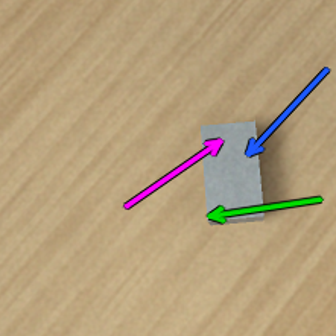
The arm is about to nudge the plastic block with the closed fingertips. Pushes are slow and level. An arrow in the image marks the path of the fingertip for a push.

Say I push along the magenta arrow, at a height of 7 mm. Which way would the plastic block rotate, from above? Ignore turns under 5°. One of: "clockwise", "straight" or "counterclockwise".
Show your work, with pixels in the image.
The push goes from [126, 206] to [220, 141].
In the image, it goes mostly right.
The center of mass is at [232, 174].
The push's line passes above the center of mass.
Pushing right, above the center of mass, turns it clockwise.
Answer: clockwise
